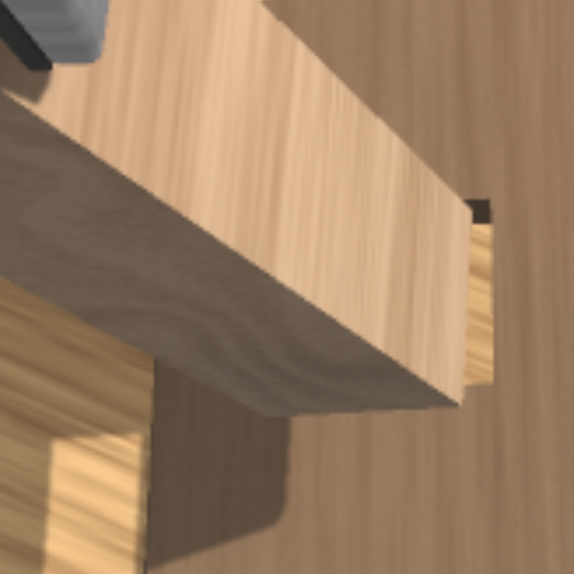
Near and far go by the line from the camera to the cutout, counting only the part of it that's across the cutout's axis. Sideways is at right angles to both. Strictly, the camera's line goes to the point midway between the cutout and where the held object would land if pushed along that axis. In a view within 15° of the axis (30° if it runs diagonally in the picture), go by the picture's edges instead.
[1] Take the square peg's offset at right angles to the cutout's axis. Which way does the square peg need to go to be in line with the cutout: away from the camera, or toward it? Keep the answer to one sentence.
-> It needs to go away from the camera.
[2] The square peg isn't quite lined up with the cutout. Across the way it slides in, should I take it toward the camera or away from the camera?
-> away
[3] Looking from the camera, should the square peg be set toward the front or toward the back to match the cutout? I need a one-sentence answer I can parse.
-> It should be set toward the back.
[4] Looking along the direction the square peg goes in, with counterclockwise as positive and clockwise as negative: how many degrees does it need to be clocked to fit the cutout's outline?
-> 4°
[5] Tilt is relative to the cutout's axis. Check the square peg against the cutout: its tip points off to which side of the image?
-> Right
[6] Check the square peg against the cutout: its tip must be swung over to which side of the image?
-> Left
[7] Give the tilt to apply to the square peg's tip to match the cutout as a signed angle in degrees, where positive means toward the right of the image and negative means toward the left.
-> -11°
